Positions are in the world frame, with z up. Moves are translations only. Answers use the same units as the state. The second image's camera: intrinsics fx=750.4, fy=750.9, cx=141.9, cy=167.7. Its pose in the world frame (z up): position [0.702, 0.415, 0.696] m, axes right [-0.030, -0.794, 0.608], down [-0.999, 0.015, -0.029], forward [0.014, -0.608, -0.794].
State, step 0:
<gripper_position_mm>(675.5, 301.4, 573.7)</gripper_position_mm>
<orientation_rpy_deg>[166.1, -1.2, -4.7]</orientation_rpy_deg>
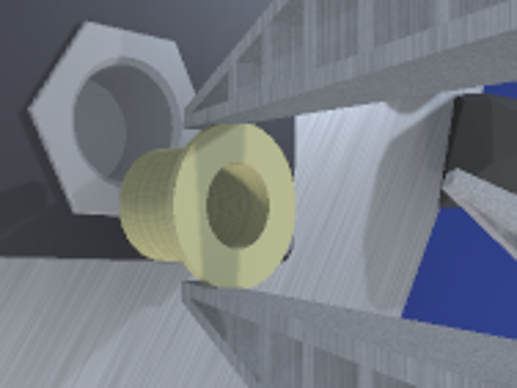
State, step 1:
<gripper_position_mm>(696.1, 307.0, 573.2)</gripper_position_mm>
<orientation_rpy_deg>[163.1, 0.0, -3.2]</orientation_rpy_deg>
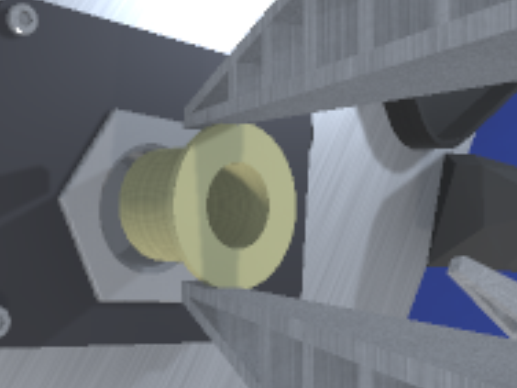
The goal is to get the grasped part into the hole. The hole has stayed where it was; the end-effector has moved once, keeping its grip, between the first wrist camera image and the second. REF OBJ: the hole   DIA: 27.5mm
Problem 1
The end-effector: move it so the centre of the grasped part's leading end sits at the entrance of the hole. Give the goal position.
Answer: (695.0, 306.4, 568.3)
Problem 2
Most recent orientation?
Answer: [163.1, 0.0, -3.2]
